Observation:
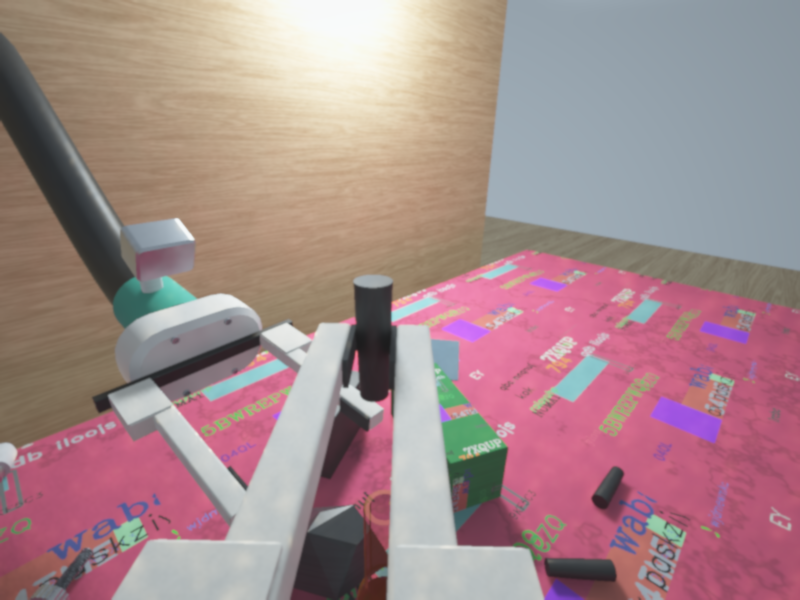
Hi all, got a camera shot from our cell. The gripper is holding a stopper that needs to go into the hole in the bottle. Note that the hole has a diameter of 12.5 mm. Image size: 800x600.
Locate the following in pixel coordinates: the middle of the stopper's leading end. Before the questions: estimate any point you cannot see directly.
[374, 393]
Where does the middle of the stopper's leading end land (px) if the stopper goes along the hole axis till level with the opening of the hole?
[375, 497]
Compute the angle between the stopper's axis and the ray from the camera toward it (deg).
55.4°
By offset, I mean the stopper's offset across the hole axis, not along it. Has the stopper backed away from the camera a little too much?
Yes
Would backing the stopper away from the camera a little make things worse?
Yes
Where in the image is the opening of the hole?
[384, 506]
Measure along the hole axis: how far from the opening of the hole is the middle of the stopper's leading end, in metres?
0.0529 m
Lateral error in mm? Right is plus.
-4.0 mm
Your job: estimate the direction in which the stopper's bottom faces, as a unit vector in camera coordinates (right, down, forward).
[-0.01, 0.93, 0.36]
